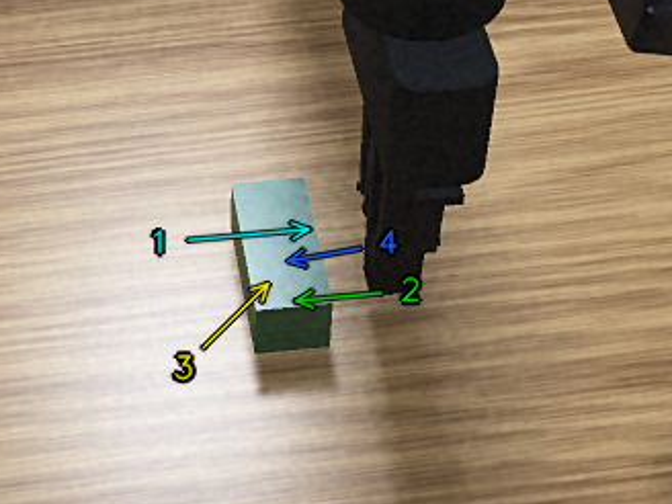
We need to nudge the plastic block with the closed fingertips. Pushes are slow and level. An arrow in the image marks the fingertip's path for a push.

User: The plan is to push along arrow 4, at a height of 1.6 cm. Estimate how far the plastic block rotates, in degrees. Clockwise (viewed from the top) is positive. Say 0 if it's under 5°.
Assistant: 0
